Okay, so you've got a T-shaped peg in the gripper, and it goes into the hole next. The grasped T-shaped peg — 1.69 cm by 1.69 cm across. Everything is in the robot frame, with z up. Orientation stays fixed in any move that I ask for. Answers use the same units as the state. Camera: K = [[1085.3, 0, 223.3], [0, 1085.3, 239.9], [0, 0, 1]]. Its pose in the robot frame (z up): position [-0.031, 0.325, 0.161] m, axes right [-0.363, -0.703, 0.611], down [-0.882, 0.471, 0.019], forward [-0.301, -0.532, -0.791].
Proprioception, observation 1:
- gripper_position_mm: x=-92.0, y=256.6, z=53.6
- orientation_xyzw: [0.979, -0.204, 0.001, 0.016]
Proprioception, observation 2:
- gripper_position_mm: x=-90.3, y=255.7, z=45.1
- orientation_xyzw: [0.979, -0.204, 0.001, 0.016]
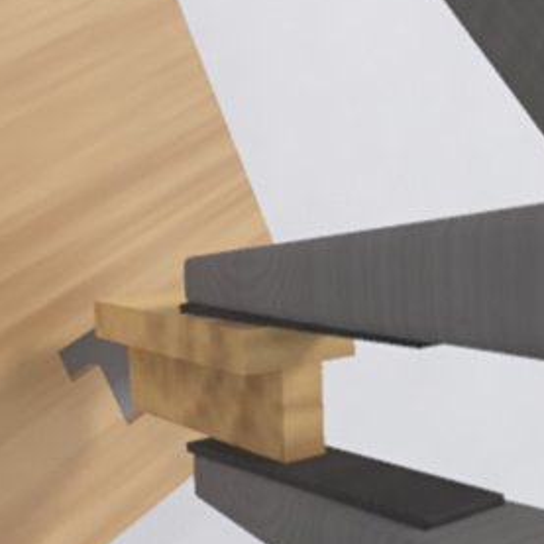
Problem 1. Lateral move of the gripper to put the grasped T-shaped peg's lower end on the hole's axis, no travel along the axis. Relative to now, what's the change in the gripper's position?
x=-4.3, y=0.7, z=0.0
